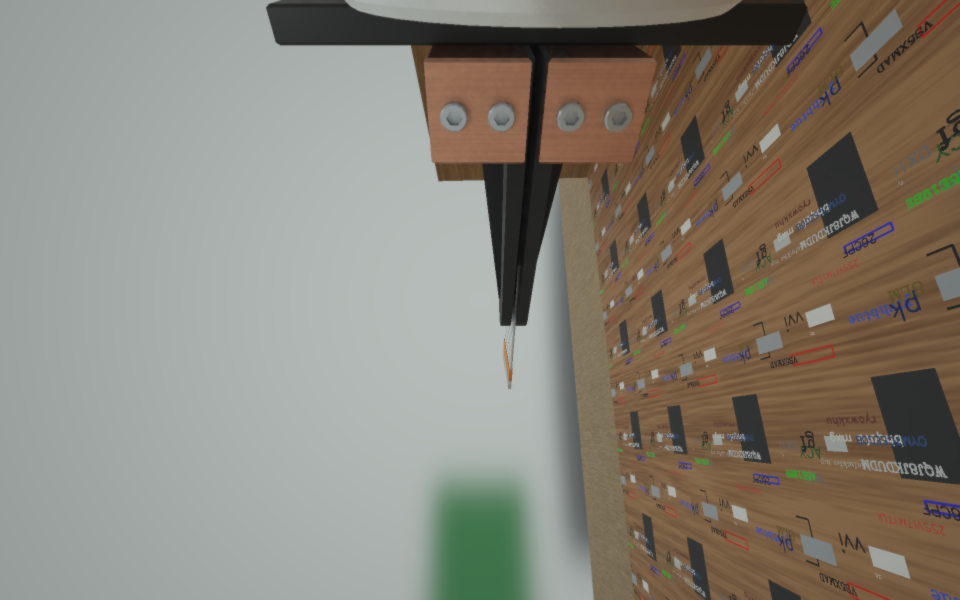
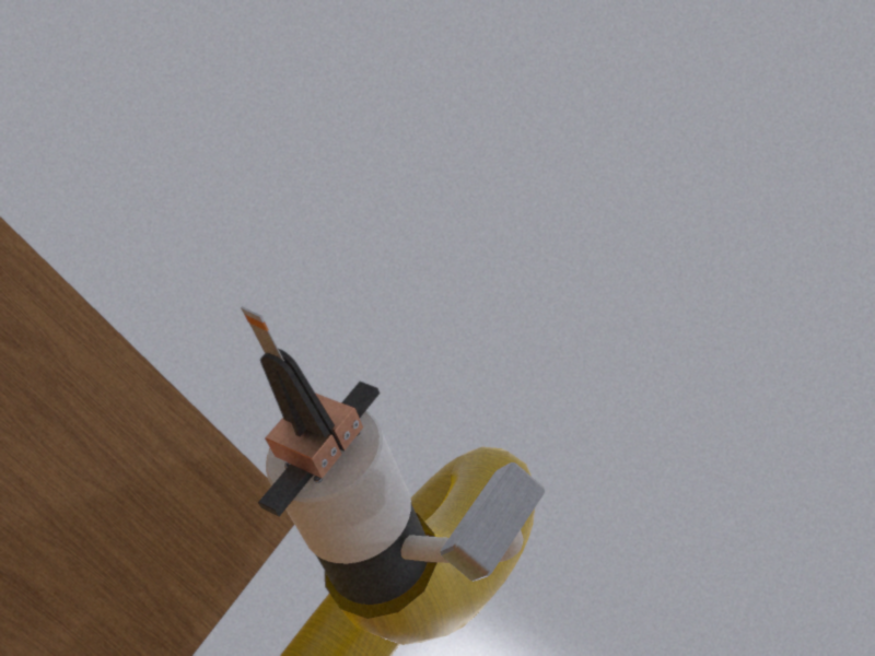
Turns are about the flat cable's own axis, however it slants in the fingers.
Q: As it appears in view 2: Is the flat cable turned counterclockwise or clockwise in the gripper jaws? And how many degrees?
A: Clockwise, 4°
